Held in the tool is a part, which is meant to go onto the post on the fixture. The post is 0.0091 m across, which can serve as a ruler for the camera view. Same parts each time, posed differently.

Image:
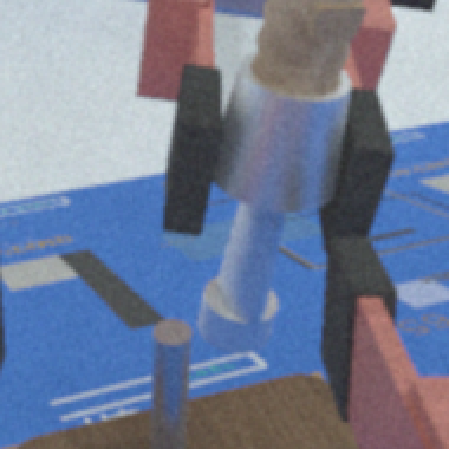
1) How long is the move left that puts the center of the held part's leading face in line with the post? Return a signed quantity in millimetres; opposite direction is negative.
14

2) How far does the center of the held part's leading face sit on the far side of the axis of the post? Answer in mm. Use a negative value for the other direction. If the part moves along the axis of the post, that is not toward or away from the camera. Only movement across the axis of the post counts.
-10

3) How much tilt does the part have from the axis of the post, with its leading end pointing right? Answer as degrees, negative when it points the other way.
-6
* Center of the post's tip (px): (172, 331)
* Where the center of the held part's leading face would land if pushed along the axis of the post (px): (229, 366)
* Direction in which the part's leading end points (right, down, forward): [-0.14, 0.78, 0.61]

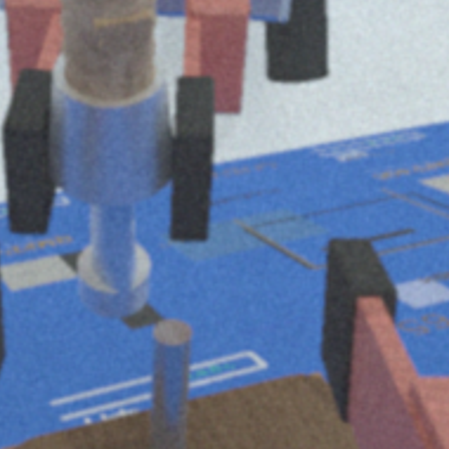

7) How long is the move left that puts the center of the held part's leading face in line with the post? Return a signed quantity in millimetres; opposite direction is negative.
-14

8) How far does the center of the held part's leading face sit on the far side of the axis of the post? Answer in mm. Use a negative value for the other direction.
1

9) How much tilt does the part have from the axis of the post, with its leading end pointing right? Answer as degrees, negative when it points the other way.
0
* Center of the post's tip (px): (172, 331)
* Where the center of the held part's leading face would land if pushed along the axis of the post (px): (114, 329)
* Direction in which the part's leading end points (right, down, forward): [-0.02, 0.65, 0.76]

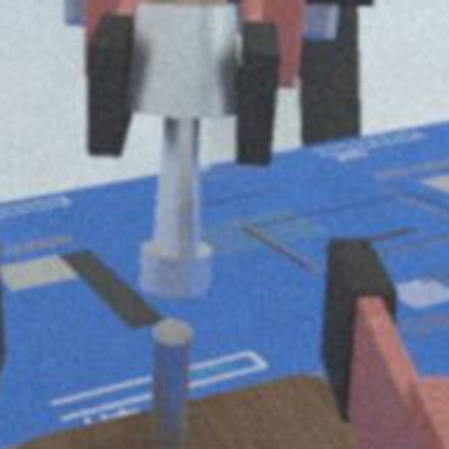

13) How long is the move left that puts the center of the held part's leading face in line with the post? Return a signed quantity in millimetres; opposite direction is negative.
0

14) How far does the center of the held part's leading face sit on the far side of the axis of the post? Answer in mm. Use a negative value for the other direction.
1
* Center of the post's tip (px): (172, 331)
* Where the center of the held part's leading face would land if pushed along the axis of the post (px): (172, 328)
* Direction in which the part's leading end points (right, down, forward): [-0.04, 0.95, 0.30]

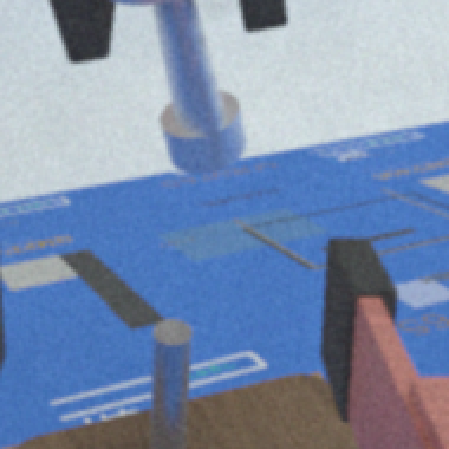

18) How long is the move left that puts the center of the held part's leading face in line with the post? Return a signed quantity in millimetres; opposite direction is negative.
5

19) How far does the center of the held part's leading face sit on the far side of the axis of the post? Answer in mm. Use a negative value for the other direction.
-1

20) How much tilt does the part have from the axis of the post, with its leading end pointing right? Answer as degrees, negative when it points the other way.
14
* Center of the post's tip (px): (172, 331)
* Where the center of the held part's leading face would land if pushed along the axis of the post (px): (195, 337)
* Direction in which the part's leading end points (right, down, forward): [0.21, 0.71, 0.67]

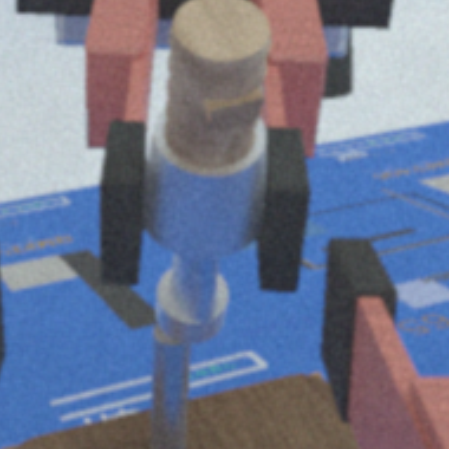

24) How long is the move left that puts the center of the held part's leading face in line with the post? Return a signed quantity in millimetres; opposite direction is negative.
4

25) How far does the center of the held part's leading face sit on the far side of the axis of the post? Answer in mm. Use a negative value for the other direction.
1

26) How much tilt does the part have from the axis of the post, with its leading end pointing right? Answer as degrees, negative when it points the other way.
-1
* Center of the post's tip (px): (172, 331)
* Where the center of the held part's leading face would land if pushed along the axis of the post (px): (189, 330)
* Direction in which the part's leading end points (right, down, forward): [-0.03, 0.56, 0.83]

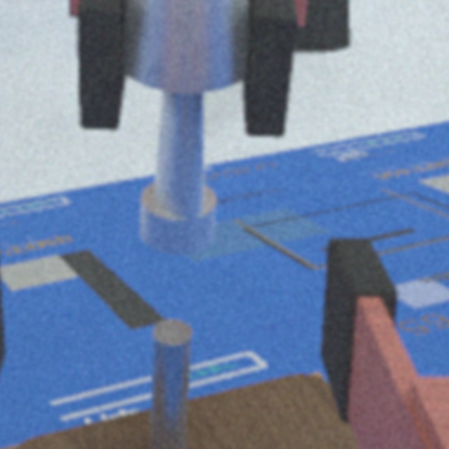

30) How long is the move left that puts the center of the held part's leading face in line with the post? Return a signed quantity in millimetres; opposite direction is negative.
0

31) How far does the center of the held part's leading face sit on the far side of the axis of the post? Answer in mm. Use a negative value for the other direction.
0

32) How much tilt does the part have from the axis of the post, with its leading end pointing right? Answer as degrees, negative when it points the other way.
0
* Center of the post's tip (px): (172, 331)
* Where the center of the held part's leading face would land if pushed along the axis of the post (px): (172, 331)
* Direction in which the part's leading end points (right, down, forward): [-0.03, 0.79, 0.61]

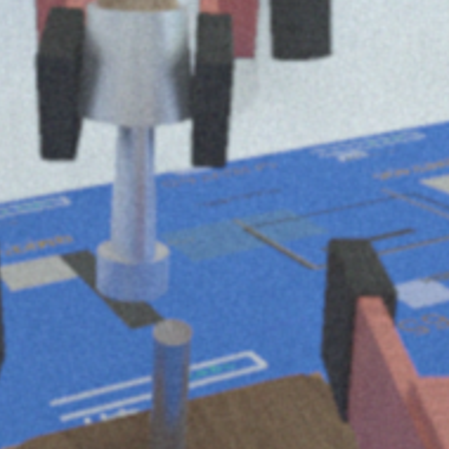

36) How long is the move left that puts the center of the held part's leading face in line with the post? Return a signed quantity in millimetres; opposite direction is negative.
-10

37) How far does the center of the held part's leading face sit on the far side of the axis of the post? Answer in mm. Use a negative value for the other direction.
0

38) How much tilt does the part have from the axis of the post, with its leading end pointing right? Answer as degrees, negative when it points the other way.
0
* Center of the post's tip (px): (172, 331)
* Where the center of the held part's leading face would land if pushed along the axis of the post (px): (131, 330)
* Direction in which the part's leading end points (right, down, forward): [-0.03, 0.93, 0.37]

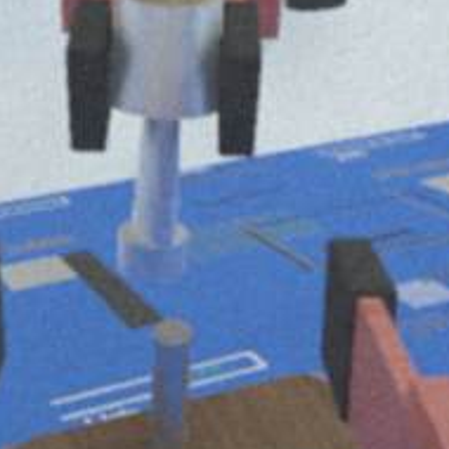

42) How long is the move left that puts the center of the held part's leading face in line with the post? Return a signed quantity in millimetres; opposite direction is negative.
-5

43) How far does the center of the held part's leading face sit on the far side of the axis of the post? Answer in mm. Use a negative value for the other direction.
8

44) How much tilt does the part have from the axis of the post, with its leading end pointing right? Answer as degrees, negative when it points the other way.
-2
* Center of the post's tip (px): (172, 331)
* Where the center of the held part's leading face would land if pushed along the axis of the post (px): (150, 310)
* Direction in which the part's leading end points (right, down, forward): [-0.07, 0.88, 0.46]
